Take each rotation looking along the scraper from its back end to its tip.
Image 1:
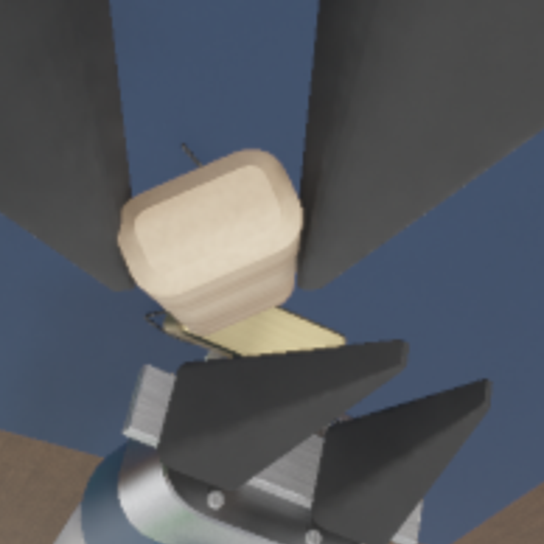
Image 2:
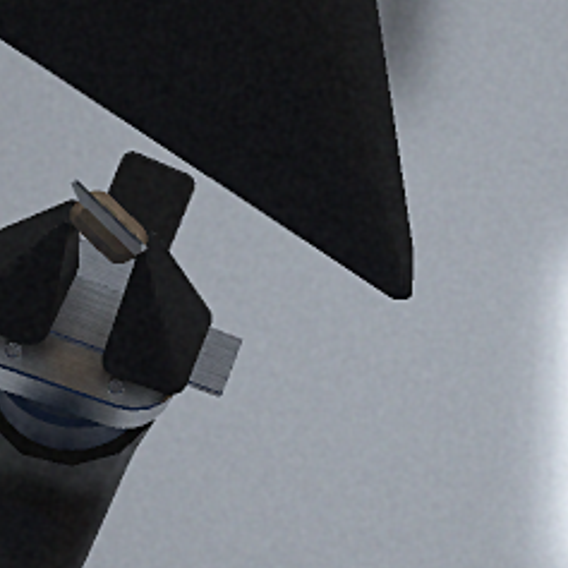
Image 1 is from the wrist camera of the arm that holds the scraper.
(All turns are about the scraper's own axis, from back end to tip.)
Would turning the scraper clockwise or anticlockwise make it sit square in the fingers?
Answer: Clockwise
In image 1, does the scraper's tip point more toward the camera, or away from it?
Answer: Away
